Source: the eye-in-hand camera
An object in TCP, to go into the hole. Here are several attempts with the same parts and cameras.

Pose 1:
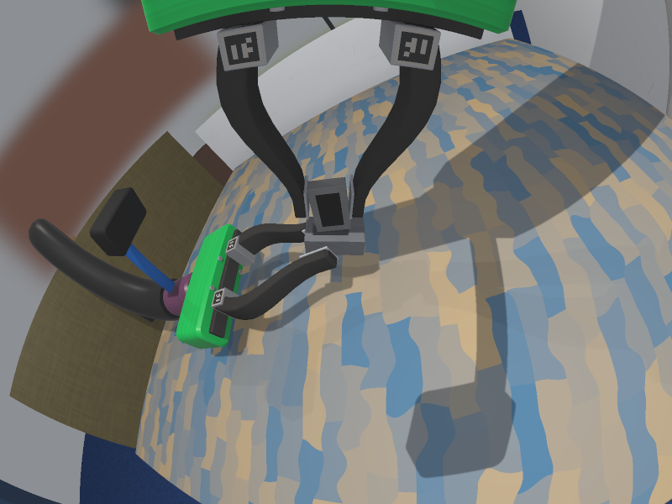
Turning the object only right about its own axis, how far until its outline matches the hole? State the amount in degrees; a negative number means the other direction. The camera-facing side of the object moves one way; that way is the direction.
-1
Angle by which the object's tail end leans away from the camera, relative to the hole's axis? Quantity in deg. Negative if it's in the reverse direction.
1
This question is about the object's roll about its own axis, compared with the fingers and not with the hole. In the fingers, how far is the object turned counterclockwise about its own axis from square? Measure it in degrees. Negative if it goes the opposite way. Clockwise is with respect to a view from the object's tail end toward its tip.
0
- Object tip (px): [334, 226]
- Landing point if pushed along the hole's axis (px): [334, 228]

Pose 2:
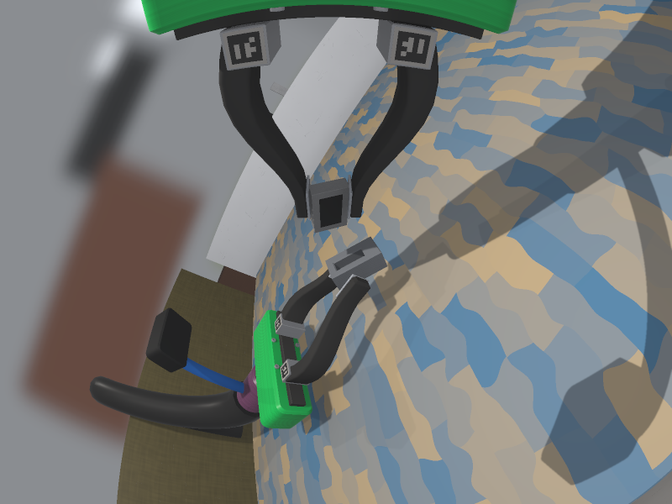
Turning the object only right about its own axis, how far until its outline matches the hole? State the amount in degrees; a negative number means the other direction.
2
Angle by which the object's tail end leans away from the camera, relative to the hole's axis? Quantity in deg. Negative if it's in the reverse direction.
-26
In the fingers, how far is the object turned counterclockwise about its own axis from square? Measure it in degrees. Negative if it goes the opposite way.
17
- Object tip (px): [329, 224]
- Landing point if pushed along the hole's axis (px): [347, 256]

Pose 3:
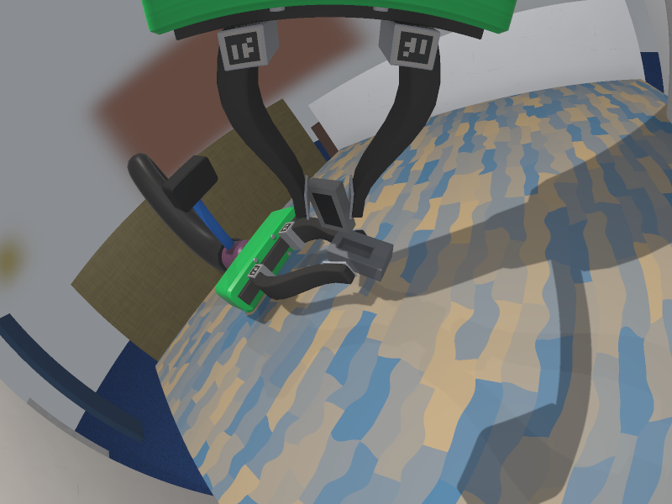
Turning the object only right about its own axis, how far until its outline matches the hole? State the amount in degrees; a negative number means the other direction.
2
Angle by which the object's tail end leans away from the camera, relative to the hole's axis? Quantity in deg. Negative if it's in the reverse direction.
5
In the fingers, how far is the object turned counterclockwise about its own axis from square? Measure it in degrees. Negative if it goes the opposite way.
-31
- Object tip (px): [338, 226]
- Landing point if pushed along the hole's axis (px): [340, 235]
